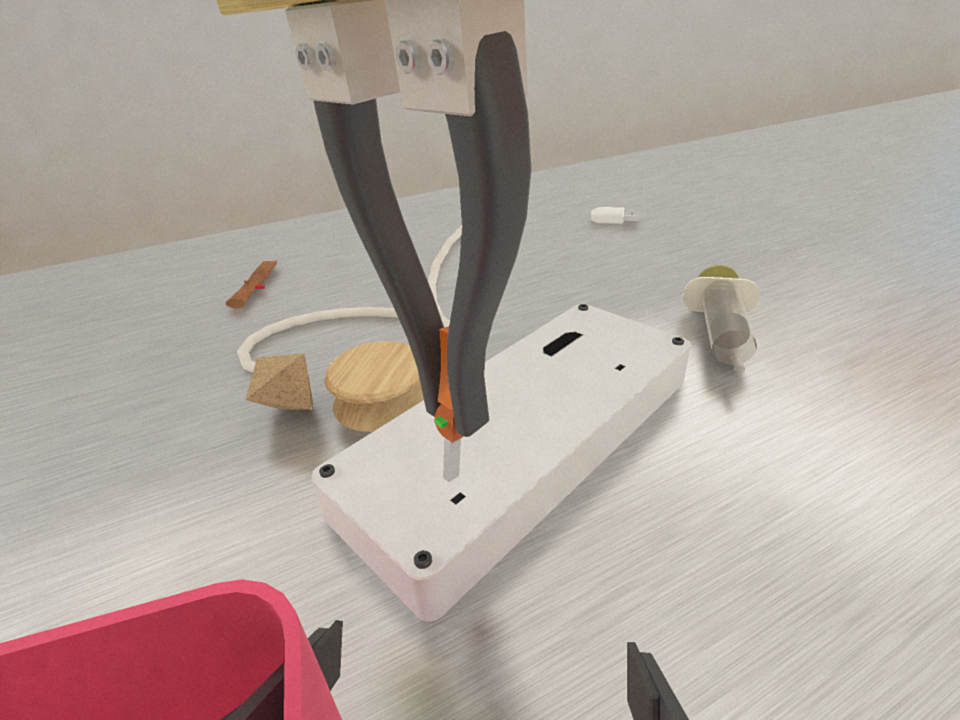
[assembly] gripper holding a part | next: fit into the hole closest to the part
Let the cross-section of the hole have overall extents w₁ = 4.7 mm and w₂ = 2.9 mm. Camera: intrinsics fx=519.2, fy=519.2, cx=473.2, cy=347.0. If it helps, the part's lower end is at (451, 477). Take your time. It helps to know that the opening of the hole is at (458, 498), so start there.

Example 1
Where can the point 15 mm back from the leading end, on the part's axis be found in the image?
(452, 437)
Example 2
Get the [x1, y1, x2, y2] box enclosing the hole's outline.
[449, 491, 466, 505]
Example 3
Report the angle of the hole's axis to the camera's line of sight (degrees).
41.5
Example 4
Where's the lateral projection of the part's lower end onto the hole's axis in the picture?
(455, 474)
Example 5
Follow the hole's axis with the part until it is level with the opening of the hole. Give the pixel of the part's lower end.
(453, 500)
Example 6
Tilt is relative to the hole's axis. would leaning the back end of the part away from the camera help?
no
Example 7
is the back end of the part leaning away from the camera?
yes
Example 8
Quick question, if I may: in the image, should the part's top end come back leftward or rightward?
It should come back 7.0° leftward.
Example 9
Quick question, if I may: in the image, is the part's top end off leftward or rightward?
It is off 7.0° rightward.
